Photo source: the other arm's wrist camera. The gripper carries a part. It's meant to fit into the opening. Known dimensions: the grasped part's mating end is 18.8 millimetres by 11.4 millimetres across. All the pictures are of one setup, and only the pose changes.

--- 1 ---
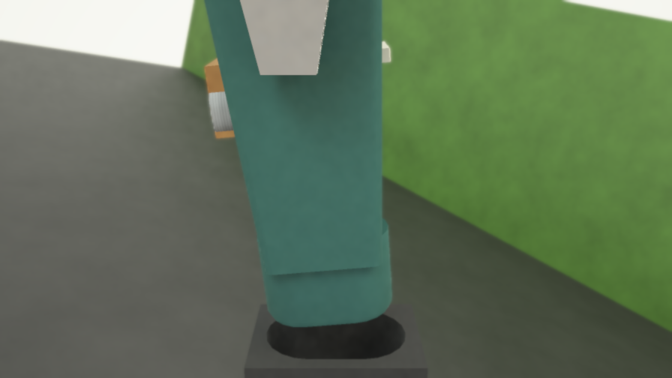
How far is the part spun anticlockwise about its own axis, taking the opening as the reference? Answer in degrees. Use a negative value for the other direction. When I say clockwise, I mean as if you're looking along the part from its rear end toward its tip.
0
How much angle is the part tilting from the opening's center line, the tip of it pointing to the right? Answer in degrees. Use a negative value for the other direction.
5
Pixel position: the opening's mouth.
(335,332)
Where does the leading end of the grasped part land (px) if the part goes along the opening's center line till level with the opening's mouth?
(330,335)

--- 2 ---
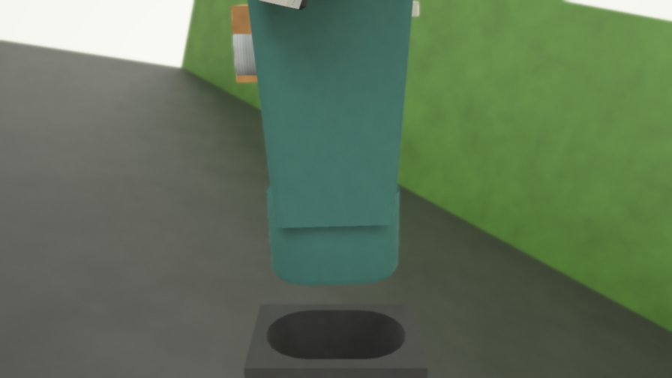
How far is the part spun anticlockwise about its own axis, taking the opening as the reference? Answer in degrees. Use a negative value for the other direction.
2
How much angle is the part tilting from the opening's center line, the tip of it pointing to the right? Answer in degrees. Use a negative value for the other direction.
1
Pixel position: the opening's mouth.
(335,332)
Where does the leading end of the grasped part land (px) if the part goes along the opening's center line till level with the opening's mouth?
(334,333)

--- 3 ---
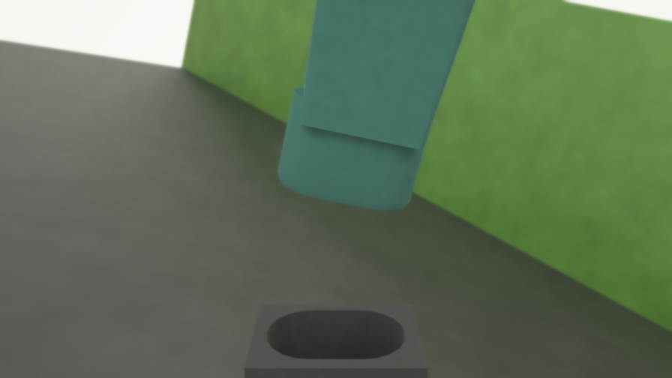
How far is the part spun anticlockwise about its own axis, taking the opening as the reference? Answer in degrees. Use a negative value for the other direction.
3
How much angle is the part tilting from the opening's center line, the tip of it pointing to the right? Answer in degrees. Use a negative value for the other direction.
-13
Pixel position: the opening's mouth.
(335,332)
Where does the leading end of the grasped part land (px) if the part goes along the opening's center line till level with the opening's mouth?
(342,339)
